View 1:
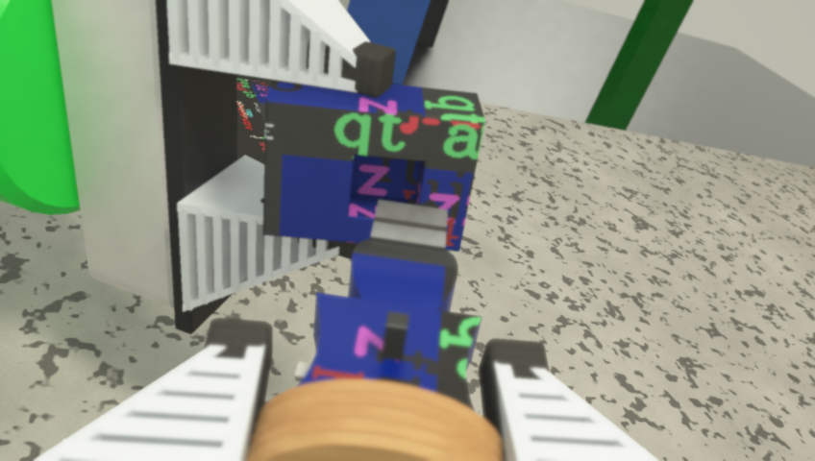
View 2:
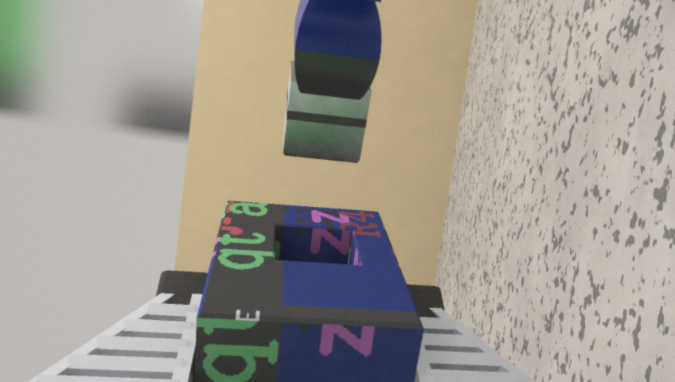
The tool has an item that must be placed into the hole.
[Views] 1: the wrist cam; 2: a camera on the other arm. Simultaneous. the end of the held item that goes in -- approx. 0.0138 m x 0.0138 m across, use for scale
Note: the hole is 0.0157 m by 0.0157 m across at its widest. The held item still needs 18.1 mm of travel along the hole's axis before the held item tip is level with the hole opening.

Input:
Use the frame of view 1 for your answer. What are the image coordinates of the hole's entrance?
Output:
(385, 189)

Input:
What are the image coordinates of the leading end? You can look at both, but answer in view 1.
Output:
(408, 231)

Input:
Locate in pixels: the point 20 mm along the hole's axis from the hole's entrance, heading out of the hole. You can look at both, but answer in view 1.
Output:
(386, 238)

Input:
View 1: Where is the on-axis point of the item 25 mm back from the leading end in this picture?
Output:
(398, 310)

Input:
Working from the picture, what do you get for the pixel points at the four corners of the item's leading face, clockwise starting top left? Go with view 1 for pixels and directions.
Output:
(380, 199), (445, 209), (436, 262), (373, 253)

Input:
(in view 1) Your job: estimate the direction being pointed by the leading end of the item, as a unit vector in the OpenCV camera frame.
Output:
[0.08, -0.55, 0.83]

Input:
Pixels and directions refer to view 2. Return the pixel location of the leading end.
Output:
(319, 145)

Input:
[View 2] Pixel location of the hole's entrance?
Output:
(316, 243)

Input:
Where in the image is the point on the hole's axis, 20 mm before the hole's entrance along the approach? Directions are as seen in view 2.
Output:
(327, 142)

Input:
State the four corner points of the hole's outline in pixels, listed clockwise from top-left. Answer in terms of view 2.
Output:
(275, 223), (352, 229), (361, 264), (274, 259)

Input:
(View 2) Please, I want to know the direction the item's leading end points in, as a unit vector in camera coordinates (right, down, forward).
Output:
[-0.14, 0.89, 0.43]

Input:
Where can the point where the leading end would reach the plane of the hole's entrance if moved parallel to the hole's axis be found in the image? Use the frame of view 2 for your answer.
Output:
(310, 233)

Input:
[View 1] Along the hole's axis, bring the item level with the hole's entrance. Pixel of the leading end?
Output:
(406, 188)

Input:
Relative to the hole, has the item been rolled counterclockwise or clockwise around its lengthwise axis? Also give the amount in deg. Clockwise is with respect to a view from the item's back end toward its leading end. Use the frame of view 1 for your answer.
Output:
0.0 degrees

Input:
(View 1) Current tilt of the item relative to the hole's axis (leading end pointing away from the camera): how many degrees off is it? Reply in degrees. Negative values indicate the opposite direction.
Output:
-0.4

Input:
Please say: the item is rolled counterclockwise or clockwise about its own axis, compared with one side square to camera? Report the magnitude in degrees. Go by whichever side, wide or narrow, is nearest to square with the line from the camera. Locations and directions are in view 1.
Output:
0.7 degrees clockwise

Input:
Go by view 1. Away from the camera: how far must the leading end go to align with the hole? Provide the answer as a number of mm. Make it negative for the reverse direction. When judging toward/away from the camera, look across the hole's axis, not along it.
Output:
0.2

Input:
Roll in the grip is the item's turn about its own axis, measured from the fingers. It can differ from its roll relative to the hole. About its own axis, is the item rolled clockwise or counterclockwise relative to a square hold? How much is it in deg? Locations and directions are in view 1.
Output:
0.1 degrees counterclockwise

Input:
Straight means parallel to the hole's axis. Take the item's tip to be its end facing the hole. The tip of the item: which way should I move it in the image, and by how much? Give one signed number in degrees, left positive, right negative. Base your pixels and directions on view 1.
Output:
6.3°

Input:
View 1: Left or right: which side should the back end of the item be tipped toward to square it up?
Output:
Right

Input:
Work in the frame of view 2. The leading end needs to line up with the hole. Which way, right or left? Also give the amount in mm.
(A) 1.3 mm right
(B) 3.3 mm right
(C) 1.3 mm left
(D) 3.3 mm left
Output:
A

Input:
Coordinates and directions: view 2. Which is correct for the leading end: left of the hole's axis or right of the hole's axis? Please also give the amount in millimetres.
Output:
1.3 mm left

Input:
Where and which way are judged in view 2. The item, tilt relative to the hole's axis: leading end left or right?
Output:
Left

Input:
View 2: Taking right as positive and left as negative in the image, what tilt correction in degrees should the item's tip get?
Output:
1.9°
